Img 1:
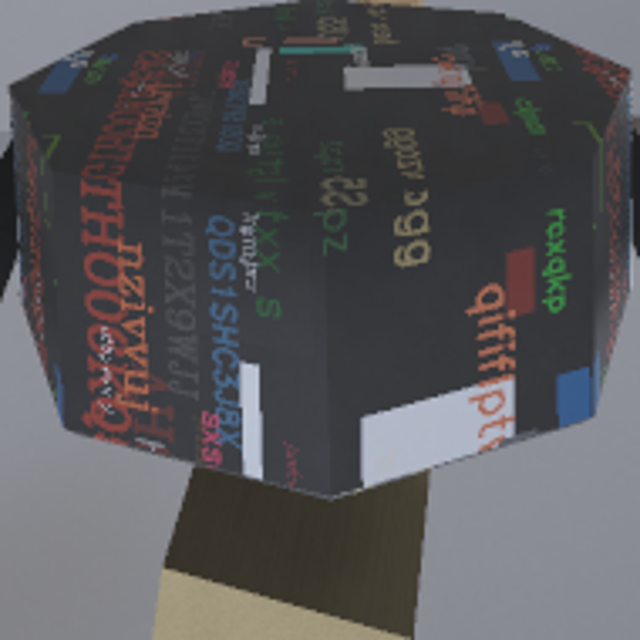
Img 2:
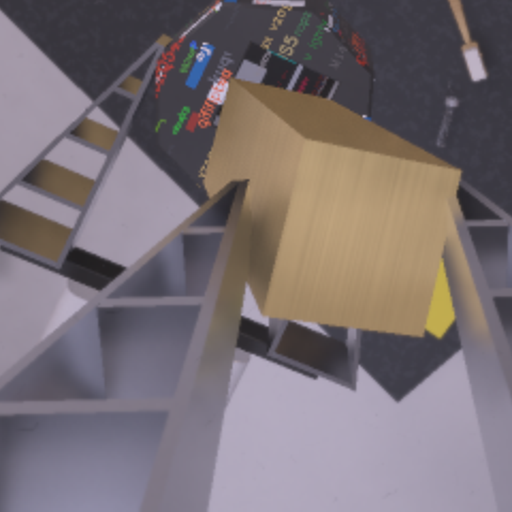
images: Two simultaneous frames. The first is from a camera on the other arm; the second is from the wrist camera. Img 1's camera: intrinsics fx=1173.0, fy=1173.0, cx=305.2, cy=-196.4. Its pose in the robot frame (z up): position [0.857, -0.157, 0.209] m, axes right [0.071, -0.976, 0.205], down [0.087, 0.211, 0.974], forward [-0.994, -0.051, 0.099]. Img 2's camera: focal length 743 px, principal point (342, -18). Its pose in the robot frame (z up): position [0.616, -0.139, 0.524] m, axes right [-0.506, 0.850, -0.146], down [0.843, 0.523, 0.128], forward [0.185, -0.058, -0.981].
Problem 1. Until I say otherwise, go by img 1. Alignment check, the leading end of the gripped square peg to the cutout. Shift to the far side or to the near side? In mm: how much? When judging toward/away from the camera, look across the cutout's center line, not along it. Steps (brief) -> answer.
Img 1: tip at (309, 486), cutout at (304, 285)
Img 2: tip at (268, 139), cutout at (275, 104)
Let g be the gap along the axis, d the offset away from img 1's camera, and s the offset to the right in img 1
s ≈ 0.0 mm
In img 1 it looks 25.0 mm out along the axis: 0.89 g - 0.46 d = 25.0
In img 2 it looks 10.8 mm out along the axis: 0.38 g - 0.89 d - 0.24 s = 10.8
Solving: g = 28.0 mm, d = -0.2 mm
=> Far side, 0.2 mm
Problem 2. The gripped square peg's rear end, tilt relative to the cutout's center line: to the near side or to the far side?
Far side
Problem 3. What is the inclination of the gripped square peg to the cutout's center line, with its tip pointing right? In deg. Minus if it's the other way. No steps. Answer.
9
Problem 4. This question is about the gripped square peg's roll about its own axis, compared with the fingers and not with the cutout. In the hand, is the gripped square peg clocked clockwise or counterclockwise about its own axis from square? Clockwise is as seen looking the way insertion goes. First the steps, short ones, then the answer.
Across its tip, its midline runs from (196, 455) to (425, 518)
Square in the fingers, that would run from (209, 429) to (418, 548)
So it's rolled about 16° clockwise
=> Clockwise
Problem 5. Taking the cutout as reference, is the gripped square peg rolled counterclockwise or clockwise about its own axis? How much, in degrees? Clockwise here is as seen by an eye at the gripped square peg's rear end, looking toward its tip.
Counterclockwise, 10°
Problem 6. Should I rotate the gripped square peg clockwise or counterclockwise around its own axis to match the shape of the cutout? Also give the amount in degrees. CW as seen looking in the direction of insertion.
Clockwise, 10°
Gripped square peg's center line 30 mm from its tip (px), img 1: (281, 627)
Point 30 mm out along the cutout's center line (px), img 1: (310, 499)
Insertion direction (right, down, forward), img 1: [-0.03, -1.00, -0.09]
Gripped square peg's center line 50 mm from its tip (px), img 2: (309, 182)
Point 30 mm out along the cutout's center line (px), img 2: (267, 142)
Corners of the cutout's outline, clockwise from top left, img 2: (252, 43), (339, 83), (298, 162), (212, 124)
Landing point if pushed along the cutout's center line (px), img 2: (275, 104)
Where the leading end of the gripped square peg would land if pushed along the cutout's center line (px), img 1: (304, 285)
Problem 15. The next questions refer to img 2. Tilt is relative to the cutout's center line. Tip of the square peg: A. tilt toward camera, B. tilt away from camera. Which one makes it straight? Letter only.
A
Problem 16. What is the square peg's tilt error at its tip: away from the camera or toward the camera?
The tip is off by 16° away from the camera.
